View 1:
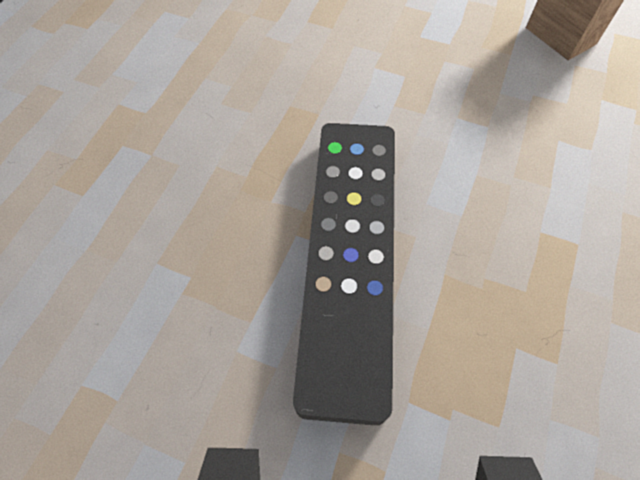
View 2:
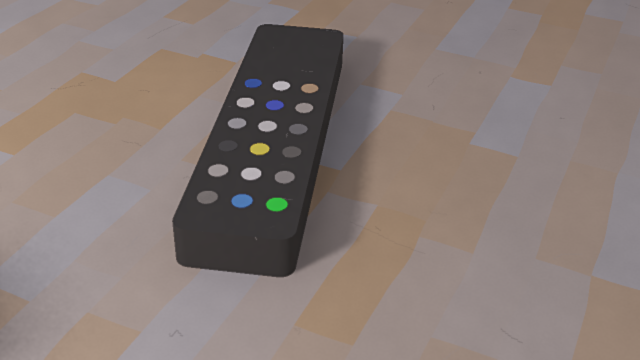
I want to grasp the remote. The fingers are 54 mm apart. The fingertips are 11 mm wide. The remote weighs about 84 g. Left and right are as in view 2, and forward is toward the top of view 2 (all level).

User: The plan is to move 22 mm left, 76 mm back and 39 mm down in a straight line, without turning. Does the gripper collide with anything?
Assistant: No
